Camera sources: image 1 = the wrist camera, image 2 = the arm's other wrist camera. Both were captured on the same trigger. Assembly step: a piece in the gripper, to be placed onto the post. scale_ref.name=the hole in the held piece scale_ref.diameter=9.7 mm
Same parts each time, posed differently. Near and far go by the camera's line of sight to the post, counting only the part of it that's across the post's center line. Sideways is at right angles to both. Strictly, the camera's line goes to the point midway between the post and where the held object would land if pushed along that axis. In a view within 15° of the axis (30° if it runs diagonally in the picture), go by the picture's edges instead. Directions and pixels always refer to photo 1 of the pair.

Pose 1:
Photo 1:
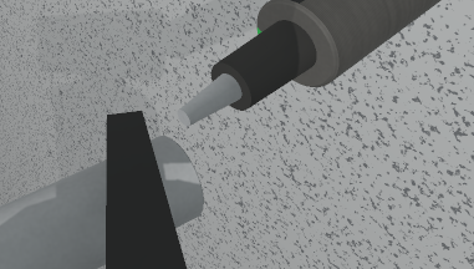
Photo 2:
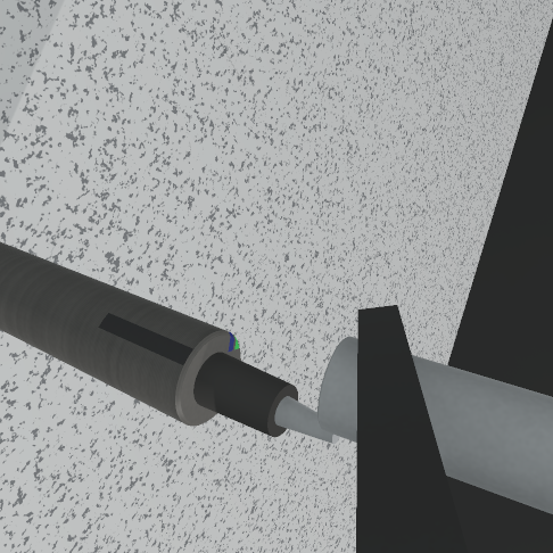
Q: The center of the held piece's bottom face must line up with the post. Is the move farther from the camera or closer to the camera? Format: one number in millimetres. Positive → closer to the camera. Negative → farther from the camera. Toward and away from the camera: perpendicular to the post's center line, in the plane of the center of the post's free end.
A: 10
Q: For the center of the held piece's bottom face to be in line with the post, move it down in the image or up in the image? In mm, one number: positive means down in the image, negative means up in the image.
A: -6
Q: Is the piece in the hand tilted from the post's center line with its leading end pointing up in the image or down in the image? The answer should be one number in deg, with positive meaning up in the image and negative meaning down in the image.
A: -9
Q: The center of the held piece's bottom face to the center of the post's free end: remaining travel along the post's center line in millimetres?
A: 1 mm

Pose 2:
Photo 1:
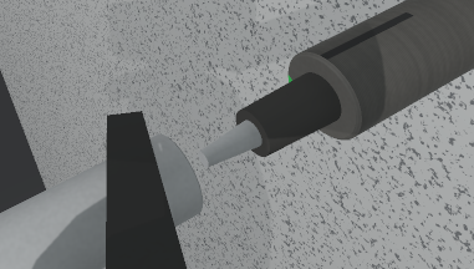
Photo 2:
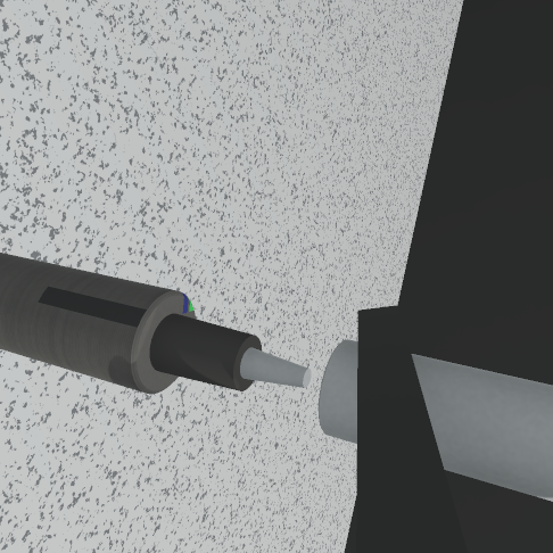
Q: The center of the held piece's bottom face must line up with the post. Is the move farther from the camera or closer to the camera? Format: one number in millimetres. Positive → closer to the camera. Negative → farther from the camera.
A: 0
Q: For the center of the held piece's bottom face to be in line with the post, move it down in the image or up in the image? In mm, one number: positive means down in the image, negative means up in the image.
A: 0
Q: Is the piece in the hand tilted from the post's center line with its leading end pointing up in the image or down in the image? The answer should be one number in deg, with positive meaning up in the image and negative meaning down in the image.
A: 0
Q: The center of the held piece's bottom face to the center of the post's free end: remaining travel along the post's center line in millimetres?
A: 5 mm

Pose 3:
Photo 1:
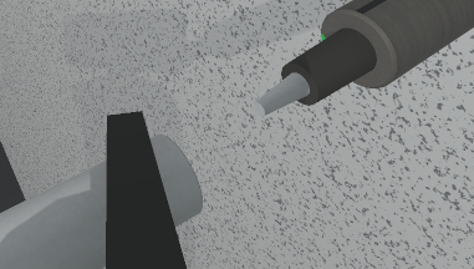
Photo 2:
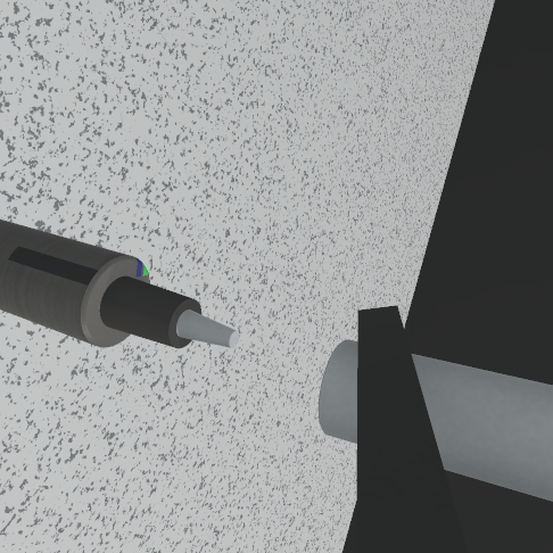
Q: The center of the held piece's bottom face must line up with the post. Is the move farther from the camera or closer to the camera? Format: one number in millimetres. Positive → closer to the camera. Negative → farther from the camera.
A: -1
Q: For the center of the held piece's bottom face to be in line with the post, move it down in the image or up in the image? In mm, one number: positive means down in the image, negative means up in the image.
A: -2
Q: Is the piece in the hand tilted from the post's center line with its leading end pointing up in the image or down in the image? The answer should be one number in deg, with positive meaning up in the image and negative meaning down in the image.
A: -3
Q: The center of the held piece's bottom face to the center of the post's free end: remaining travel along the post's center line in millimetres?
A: 19 mm

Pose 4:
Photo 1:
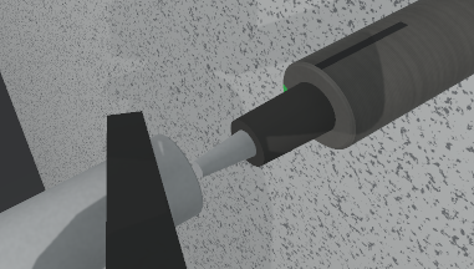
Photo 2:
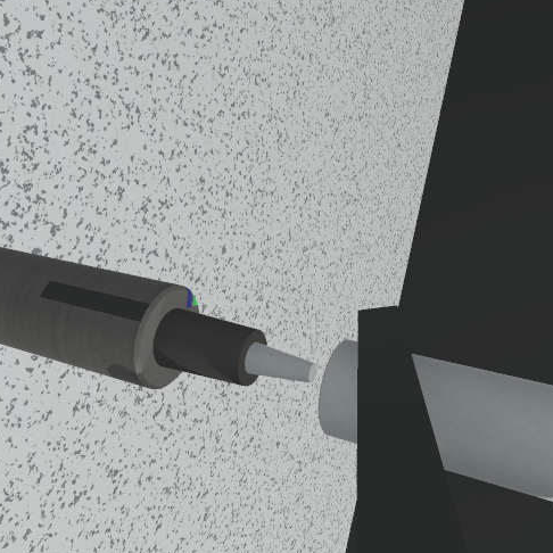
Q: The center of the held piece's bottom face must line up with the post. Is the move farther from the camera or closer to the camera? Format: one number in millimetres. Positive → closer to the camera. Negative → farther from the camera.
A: -1
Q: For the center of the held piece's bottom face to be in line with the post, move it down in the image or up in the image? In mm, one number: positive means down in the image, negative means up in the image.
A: 1
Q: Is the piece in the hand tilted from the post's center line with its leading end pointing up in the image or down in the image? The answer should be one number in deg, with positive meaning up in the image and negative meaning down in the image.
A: 0
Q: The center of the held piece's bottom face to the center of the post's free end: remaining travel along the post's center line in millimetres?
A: 4 mm

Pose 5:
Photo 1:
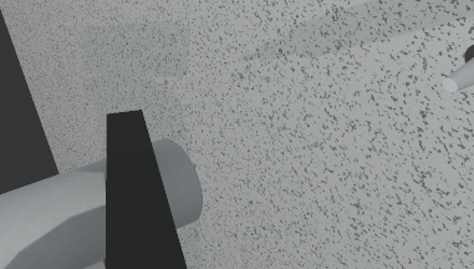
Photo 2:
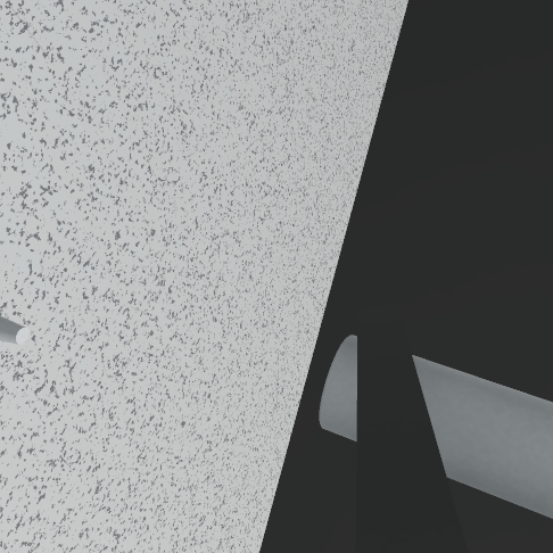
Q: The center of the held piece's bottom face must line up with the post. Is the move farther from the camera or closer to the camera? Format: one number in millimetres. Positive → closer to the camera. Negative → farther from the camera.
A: 4
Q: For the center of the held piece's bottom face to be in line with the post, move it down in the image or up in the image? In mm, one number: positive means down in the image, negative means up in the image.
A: 7
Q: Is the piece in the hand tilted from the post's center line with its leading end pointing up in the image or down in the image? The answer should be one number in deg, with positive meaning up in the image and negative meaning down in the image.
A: -5
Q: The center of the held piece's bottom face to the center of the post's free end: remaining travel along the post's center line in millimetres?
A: 52 mm
